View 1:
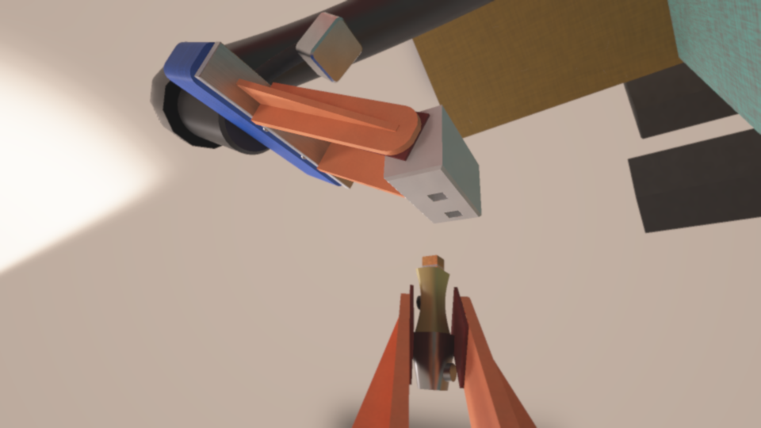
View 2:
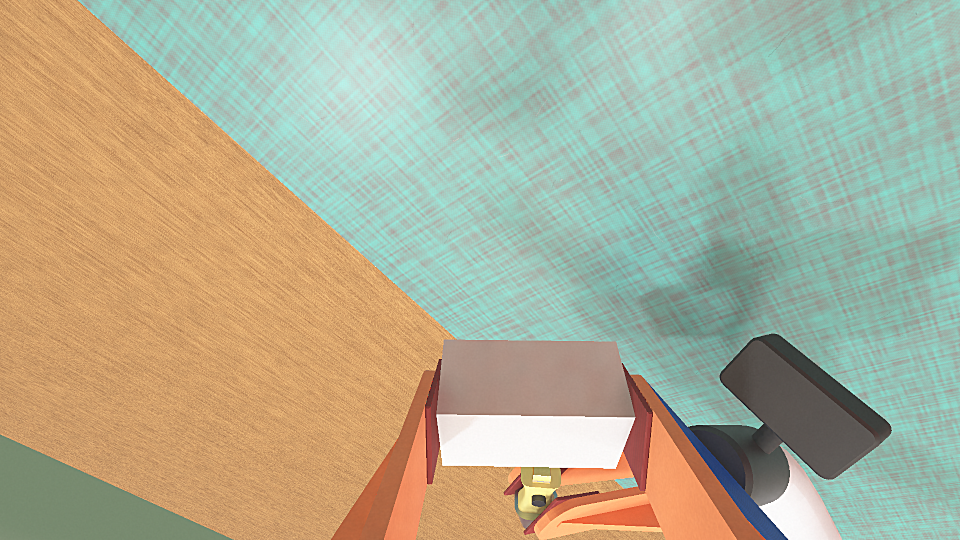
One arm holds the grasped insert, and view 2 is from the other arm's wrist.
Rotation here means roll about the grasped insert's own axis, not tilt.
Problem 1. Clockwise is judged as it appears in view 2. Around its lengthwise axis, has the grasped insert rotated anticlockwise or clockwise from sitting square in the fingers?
clockwise
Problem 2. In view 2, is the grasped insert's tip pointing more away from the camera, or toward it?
toward
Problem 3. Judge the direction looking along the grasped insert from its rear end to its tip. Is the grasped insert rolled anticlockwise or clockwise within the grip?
anticlockwise
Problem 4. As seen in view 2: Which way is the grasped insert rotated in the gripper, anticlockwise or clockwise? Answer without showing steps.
clockwise
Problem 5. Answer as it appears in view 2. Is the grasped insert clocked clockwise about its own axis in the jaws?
yes
